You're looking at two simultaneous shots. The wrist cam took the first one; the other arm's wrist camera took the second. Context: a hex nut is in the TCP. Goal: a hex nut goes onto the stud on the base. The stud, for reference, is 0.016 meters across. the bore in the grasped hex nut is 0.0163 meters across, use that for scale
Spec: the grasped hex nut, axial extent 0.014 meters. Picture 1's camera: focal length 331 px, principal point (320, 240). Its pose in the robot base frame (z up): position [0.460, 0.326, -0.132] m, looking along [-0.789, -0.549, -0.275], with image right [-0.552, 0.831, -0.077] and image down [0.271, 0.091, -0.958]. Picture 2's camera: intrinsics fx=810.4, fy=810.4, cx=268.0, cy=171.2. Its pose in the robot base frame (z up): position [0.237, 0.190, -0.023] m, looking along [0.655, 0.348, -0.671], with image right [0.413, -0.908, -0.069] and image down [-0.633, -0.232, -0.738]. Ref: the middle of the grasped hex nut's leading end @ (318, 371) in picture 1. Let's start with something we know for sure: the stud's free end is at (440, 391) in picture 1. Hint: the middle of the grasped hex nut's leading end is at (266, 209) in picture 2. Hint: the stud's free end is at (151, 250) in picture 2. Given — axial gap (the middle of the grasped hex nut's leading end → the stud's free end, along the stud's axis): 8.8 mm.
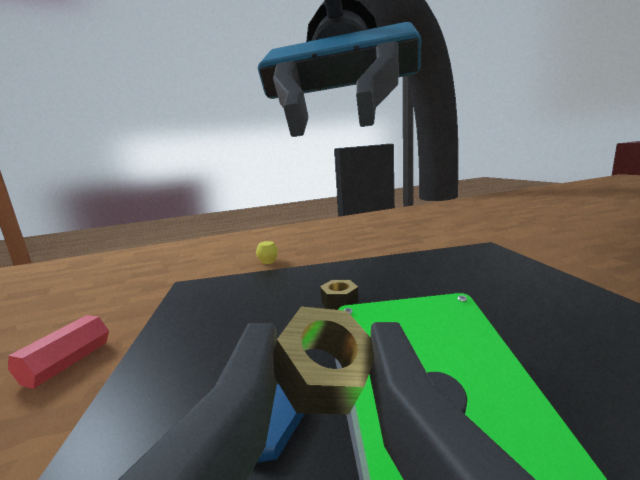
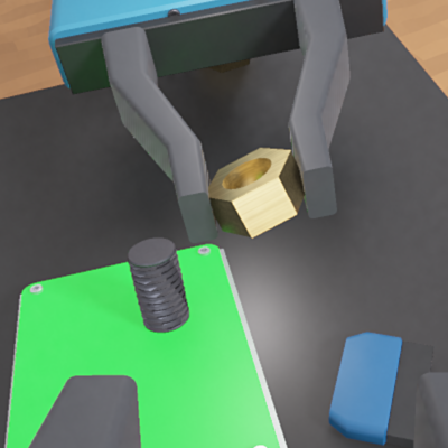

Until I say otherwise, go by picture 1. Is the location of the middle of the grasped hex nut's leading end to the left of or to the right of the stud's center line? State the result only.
Left
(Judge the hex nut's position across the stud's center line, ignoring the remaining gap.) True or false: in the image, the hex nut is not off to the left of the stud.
False
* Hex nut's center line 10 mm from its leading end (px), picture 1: (326, 350)
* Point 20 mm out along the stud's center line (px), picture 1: (450, 346)
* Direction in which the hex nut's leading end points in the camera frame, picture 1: [-0.24, 0.80, 0.54]
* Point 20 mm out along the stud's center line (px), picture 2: (138, 194)
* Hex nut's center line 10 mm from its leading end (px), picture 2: (252, 183)
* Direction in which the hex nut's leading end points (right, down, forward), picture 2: [0.42, 0.81, 0.41]
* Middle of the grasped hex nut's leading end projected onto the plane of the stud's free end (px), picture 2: (269, 233)
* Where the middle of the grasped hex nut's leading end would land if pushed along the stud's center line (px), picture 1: (319, 389)
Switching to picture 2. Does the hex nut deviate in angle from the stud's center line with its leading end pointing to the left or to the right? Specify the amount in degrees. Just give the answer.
Right, 17.0 deg
